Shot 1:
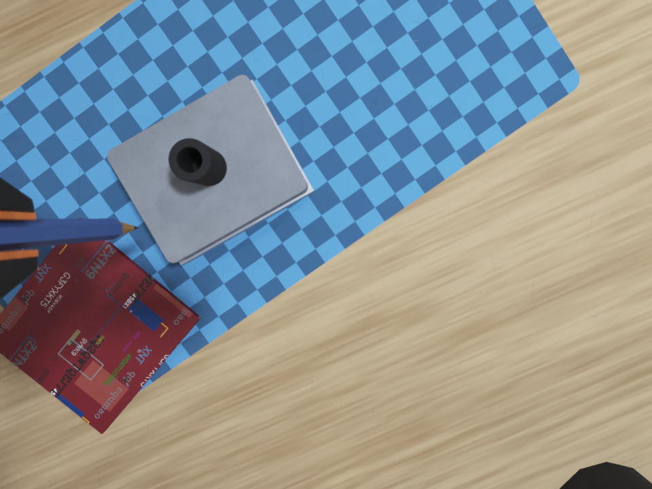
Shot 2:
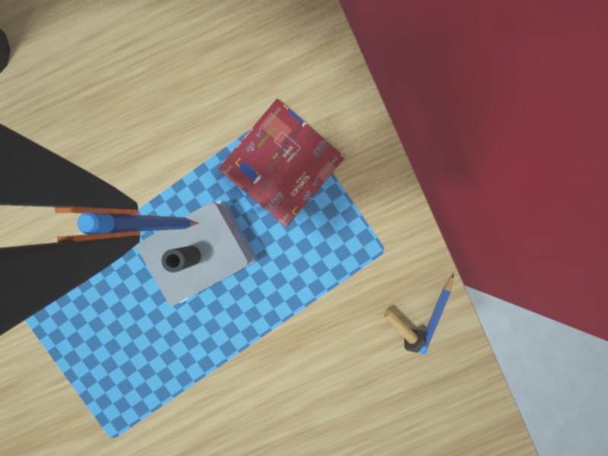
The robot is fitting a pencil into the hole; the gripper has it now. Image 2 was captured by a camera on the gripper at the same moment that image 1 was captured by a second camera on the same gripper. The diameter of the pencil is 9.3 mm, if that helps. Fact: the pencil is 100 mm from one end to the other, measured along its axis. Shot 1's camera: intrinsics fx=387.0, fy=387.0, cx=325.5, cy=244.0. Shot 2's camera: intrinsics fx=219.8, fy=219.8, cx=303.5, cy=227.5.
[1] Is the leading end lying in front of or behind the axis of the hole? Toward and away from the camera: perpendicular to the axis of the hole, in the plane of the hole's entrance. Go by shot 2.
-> In front
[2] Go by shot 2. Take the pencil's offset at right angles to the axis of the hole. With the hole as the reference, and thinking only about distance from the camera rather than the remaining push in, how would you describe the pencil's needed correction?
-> Further from the camera
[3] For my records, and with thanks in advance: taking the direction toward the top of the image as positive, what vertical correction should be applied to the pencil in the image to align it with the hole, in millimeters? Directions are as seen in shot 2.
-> -30 mm
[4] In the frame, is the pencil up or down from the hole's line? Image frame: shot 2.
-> It's up from the line in the frame.
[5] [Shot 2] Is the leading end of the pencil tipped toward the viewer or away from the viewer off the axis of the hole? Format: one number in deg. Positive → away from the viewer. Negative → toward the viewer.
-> 1
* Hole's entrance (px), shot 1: (189, 159)
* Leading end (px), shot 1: (137, 227)
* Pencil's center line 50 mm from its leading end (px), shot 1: (68, 231)
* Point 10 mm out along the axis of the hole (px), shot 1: (182, 156)
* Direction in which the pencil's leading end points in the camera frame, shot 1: [0.02, -0.07, 1.00]
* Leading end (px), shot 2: (198, 223)
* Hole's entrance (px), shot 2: (172, 260)
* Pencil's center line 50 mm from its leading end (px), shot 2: (161, 223)
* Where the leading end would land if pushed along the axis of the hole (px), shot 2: (200, 223)
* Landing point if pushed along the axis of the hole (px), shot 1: (141, 227)
